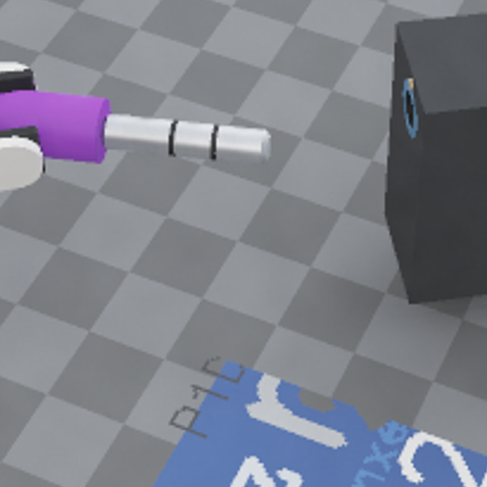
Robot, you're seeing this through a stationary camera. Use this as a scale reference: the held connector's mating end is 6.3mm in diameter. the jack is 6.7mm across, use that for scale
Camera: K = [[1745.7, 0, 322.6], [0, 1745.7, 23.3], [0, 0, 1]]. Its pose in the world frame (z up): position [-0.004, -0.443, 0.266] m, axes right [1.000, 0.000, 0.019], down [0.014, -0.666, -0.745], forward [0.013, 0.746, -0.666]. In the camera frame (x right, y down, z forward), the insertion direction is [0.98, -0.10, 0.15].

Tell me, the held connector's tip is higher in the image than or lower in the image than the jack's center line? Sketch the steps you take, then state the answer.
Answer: Tip at [268, 148], jack at [409, 109]
Gap along the axis ≈ 25.2 mm
Pushed straight in, it lands at [407, 131]
Its miss has a component of 22.4 px down in the image
Scale that way ≈ 5.62 px/mm
Offset = 22.4 / 5.62 = 4.0 mm
Final answer: lower
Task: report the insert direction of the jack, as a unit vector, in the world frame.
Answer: [0.98, 0.18, 0.00]
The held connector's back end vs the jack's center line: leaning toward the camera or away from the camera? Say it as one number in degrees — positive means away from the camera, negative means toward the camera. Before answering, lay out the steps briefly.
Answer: If it were straight, the held connector would be seen about 84° from end-on
It's seen about 97° from end-on
Its back end leans 97 - 84 = 13° away from the camera, so its tip points toward the camera
Final answer: +13
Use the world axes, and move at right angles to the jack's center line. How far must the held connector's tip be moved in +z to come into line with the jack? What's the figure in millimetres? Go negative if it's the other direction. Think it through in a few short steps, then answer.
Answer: Move down in the image ≈ -4.0 mm, along [0.13, -0.71, -0.70]
Move away from the camera ≈ -4.8 mm, along [-0.12, 0.69, -0.72]
z: -4.0 × -0.7 + -4.8 × -0.72 = 6.3 mm
Final answer: +6.3
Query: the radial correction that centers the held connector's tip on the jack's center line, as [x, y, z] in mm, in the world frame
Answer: [0.1, -0.5, 6.2]
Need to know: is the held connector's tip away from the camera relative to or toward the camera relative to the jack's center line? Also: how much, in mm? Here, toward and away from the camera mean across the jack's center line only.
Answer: Hard to tell from this view: somewhere between 1.0 mm away and 10.0 mm away. A closer look or another angle would help.
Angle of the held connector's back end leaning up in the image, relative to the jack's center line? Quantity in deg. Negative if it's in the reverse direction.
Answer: +12
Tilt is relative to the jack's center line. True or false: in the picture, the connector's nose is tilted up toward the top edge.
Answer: False
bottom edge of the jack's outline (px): [412, 127]
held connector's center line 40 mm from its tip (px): [48, 125]
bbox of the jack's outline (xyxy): [405, 90, 414, 127]
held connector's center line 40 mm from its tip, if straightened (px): [41, 174]
